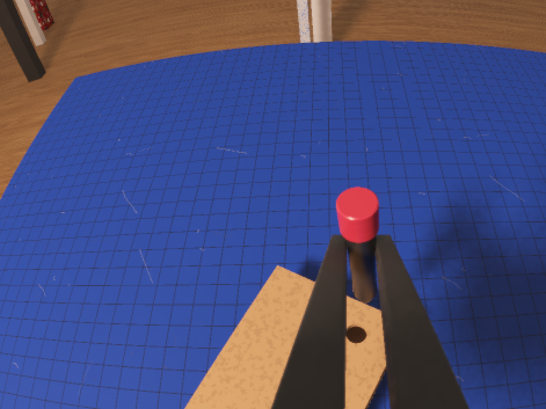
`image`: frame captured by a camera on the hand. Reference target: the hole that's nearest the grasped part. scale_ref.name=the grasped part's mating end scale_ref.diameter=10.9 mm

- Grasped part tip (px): x=365, y=296
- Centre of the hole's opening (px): x=356, y=333
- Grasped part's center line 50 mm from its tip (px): x=360, y=237
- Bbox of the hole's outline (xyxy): [345, 323, 367, 343]
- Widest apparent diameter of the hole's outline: 21 px
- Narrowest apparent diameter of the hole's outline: 20 px
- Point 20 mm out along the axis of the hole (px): x=357, y=318
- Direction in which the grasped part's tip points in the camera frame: [0.09, 0.54, 0.84]
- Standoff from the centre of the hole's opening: 28.8 mm
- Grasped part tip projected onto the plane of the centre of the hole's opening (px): x=363, y=320
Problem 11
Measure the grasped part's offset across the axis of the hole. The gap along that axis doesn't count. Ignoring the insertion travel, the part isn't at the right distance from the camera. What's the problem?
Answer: It's too far from the camera.
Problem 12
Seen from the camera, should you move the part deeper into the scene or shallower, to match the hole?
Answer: Shallower
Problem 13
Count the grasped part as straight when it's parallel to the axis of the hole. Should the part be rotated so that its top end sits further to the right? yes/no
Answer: yes
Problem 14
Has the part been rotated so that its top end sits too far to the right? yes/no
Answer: no
